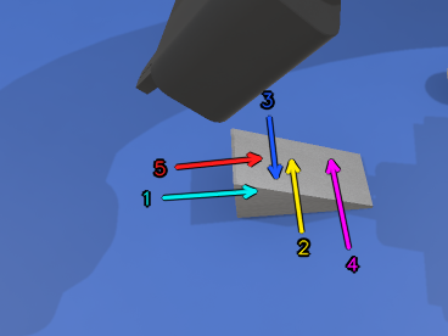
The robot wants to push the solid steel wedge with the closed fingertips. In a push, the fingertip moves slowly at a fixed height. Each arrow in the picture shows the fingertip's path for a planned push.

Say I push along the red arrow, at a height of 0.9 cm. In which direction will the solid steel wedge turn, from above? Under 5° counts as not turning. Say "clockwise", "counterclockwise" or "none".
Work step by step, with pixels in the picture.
The push goes from [177, 167] to [259, 158].
In the picture, it goes mostly right.
The center of mass is at [282, 176].
The push's line passes above the center of mass.
Pushing right, above the center of mass, turns it clockwise.
Answer: clockwise
